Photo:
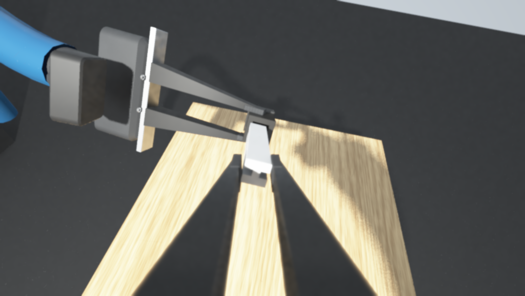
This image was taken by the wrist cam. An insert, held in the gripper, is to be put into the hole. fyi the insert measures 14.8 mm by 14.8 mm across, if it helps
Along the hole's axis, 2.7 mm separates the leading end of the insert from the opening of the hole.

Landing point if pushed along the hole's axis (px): (256,131)
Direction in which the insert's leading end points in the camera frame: [-0.01, -0.31, 0.95]
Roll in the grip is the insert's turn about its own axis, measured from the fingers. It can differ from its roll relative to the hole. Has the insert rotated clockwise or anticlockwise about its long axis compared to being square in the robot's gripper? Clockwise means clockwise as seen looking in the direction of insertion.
Clockwise
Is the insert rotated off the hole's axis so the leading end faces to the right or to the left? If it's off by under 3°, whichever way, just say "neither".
neither
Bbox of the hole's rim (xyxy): [249, 121, 268, 141]
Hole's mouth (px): (259,131)
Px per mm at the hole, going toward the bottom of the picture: 1.0
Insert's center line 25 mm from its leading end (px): (256,139)
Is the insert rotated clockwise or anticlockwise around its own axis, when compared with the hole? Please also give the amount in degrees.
0.0°
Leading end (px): (256,132)
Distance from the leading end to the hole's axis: 3 mm
